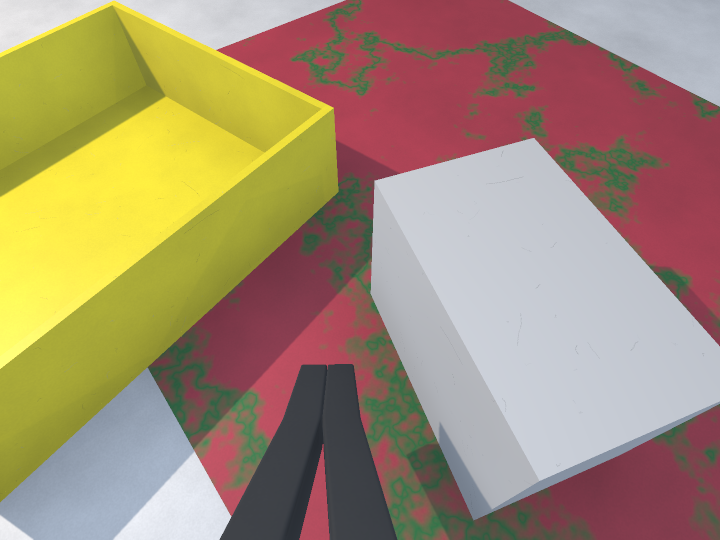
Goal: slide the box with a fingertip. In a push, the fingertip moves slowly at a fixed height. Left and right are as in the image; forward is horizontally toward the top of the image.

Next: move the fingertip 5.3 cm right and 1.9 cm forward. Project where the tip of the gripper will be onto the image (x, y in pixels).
[480, 325]

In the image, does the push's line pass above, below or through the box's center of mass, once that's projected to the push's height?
Through it

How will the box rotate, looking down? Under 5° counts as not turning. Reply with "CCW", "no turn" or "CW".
no turn
